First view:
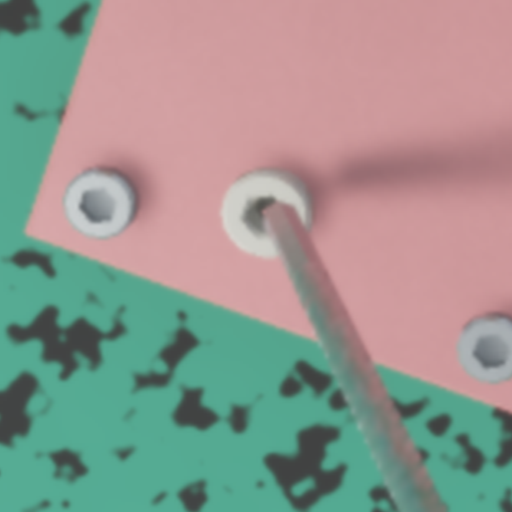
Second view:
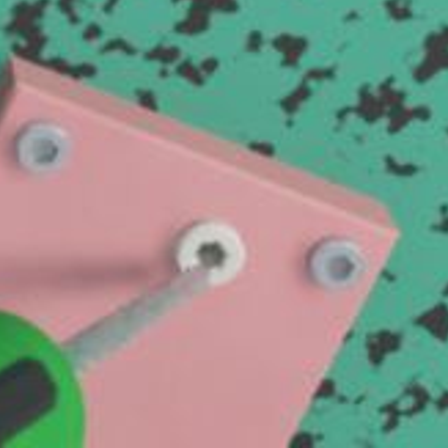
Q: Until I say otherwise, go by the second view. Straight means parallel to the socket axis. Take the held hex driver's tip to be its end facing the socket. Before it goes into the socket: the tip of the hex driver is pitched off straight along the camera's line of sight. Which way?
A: Away from the lens
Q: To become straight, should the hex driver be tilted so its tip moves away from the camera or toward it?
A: It should be tilted so its tip moves toward the camera.
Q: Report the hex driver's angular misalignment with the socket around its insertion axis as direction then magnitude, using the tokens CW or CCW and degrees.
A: CCW 22
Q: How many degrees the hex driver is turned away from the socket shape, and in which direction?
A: 22° counterclockwise
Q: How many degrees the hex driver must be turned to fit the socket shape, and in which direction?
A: 22° clockwise
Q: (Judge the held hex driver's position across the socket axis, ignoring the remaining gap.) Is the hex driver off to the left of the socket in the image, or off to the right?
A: It's off to the left.
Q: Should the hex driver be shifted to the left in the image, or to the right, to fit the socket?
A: It should be shifted to the right.
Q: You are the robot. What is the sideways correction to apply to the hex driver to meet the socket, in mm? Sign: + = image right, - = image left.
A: +1.9 mm
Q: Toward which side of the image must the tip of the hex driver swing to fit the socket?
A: Left
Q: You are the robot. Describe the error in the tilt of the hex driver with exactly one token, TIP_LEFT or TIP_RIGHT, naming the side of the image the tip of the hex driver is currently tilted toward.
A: TIP_RIGHT
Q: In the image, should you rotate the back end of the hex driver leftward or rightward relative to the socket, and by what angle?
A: Rightward, 15°
